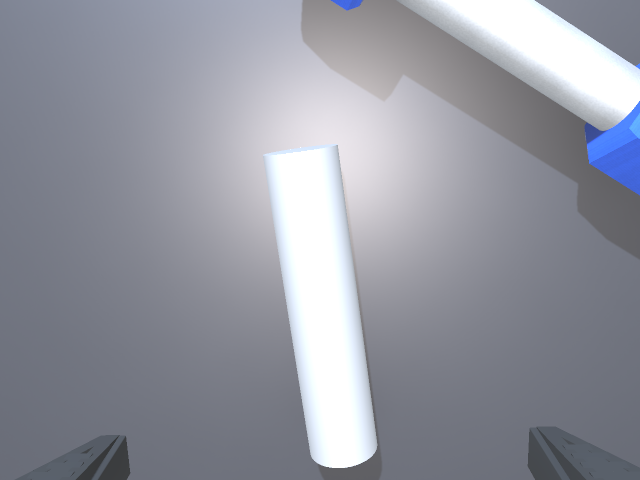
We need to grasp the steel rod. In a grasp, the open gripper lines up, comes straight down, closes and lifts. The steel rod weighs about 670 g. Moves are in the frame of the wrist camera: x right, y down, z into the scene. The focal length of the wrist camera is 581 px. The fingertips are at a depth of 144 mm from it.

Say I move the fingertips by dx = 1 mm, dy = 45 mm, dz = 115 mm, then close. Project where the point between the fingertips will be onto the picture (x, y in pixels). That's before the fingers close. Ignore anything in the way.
(326, 457)

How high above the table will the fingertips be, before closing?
9 mm

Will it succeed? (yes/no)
no
